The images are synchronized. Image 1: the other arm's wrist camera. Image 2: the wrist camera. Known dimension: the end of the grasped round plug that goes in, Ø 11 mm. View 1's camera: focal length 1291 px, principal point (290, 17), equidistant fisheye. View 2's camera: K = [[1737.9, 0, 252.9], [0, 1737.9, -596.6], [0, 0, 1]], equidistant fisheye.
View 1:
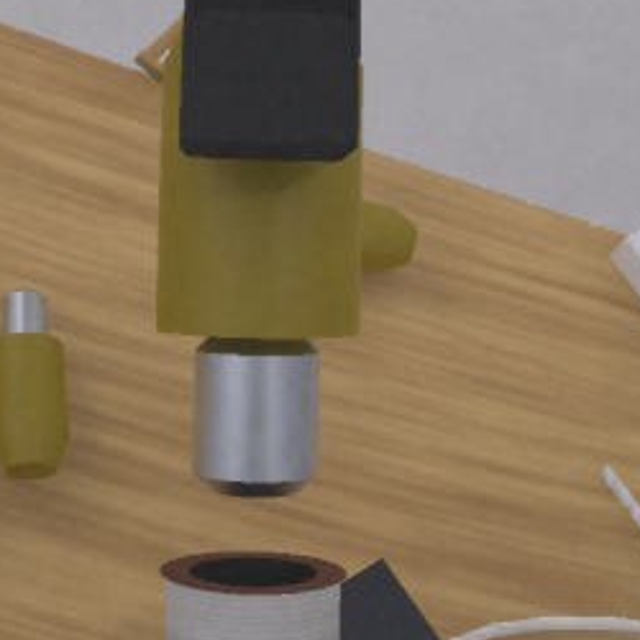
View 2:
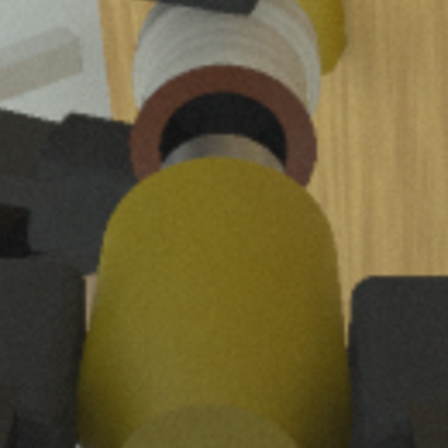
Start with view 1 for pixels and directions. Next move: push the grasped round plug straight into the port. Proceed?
Yes. It's lined up and straight, so guide it straight in.
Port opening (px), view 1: (253, 572)
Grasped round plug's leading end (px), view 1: (255, 490)
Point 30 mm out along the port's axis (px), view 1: (259, 235)
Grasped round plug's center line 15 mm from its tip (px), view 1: (258, 321)
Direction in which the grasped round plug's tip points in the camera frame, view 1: [-0.02, 0.98, -0.19]
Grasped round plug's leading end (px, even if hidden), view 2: (222, 184)
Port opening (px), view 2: (223, 149)
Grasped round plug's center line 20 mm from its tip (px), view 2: (218, 296)
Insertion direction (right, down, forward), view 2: [0.00, 0.01, 1.00]
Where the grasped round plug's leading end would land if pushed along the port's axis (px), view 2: (223, 149)
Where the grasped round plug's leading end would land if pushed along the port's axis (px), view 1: (253, 571)

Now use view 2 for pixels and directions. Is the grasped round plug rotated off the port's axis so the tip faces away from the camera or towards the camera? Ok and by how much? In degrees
0°
